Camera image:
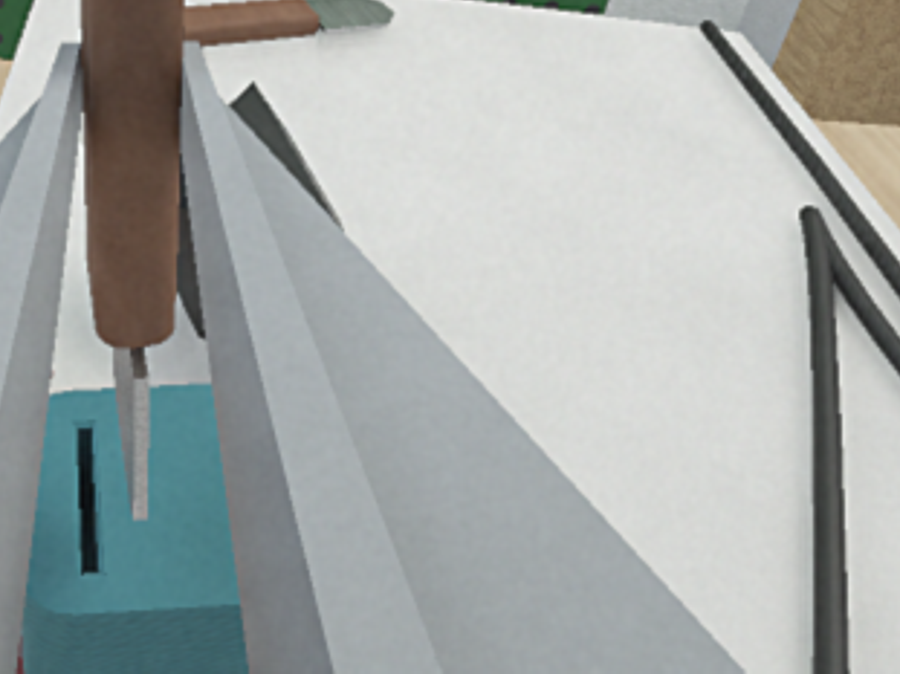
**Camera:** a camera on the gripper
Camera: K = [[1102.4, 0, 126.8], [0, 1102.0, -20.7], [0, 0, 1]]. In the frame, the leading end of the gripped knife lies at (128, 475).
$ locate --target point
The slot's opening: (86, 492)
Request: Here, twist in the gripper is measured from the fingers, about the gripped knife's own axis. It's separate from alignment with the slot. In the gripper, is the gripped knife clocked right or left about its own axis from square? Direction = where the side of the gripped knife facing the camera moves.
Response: right
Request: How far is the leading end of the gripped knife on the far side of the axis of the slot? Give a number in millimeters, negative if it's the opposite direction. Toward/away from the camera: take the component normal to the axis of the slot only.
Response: -5.5
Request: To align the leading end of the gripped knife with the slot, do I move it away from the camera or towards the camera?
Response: away
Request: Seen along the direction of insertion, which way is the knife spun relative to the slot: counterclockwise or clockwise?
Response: It's spun counterclockwise.
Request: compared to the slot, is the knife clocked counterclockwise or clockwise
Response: counterclockwise
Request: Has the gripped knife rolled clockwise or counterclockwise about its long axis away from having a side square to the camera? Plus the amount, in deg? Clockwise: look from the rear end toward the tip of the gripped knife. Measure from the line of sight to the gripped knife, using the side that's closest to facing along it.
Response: 7° counterclockwise
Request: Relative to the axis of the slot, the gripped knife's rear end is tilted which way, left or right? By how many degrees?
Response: 0°
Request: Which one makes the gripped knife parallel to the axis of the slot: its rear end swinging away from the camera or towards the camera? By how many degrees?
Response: 1° away
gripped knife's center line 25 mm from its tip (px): (129, 356)
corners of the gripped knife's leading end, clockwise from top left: (121, 447), (127, 447), (136, 505), (129, 506)
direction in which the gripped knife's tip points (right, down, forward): [0.00, 0.87, 0.49]
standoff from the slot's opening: 10.9 mm
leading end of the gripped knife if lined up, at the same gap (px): (86, 444)
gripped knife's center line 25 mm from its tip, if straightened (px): (130, 352)
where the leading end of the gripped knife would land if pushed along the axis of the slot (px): (128, 524)
